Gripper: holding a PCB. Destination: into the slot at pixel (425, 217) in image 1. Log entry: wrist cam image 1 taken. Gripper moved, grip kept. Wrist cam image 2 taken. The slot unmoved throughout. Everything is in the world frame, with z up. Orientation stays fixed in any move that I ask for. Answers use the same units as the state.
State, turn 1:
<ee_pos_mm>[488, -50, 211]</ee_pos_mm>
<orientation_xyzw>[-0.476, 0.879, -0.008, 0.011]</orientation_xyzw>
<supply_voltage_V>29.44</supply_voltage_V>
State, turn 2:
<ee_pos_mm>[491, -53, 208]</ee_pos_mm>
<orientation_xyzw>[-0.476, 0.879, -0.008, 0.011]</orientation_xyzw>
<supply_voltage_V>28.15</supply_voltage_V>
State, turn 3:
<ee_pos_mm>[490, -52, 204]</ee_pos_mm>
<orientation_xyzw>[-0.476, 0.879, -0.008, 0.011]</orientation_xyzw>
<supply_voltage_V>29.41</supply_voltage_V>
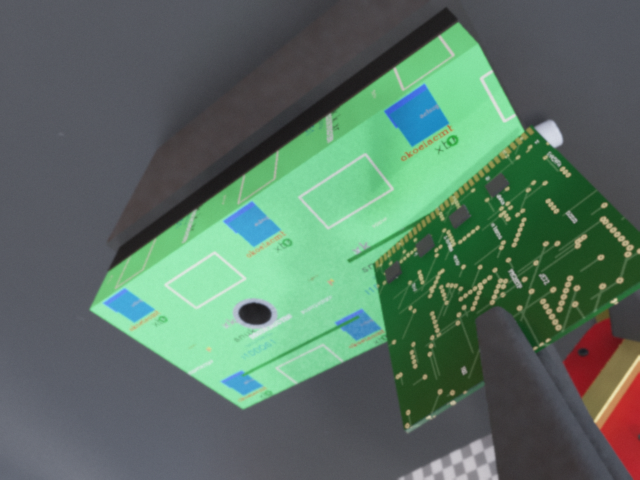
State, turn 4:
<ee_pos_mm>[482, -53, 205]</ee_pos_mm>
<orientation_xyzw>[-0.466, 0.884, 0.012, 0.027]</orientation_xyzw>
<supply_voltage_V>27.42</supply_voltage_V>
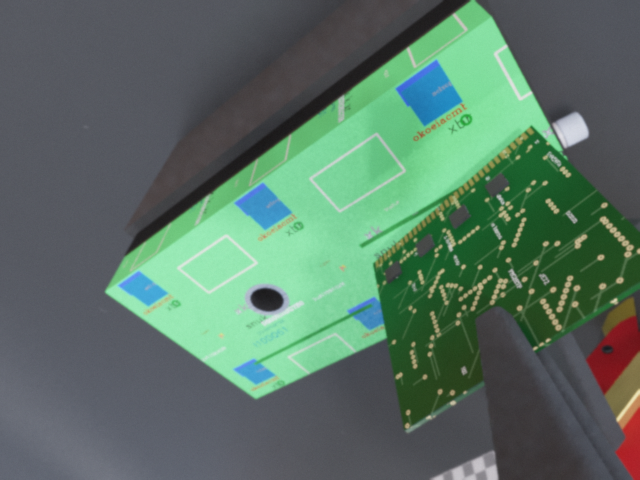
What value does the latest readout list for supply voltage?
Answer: 27.42 V
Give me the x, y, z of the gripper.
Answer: [482, -53, 205]
